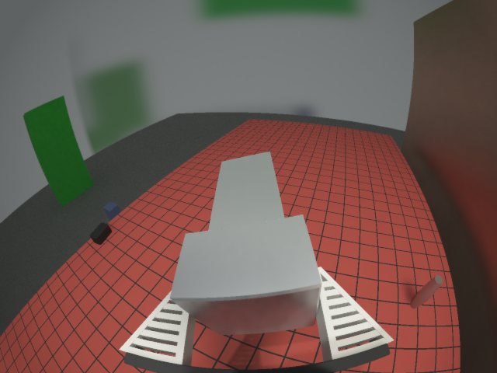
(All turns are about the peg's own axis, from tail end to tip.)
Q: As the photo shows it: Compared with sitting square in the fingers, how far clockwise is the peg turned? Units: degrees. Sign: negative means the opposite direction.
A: -10.8

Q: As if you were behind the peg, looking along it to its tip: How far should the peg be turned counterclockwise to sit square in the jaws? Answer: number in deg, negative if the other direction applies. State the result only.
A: -10.8

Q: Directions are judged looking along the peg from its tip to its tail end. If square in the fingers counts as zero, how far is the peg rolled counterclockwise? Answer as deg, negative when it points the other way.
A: -10.8

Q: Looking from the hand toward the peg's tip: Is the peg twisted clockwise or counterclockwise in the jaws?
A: counterclockwise
